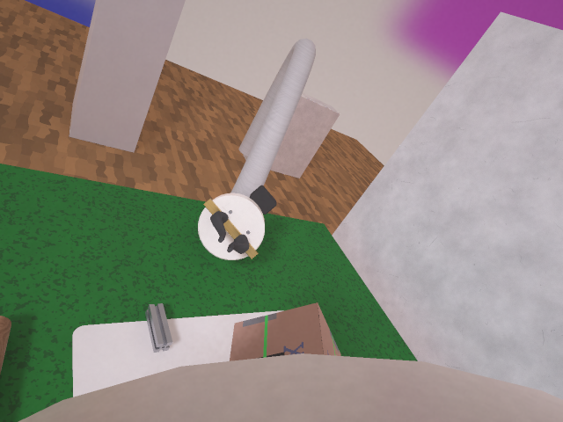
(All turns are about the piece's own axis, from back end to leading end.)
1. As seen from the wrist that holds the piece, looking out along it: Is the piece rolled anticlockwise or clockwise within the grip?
anticlockwise
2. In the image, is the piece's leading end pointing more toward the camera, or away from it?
away
